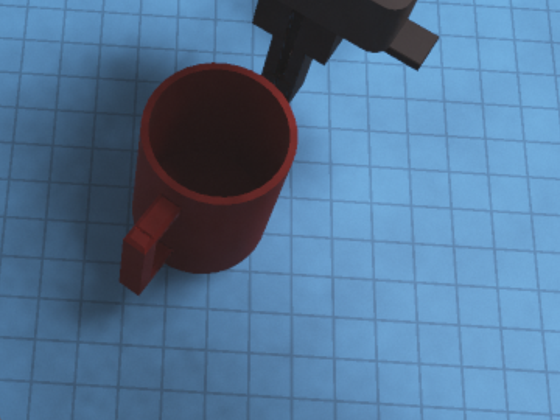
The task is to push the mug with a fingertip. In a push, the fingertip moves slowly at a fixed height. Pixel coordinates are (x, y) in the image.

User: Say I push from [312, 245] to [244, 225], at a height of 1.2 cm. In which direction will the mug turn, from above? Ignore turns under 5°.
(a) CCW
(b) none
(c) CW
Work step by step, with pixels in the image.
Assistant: In the image, it goes mostly left.
The center of mass is at [199, 188]. Projected to the push's height, it's at [194, 210].
The push's line passes through the center of mass.
Pushing left, through the center of mass, slides it with almost no turn.
Answer: b
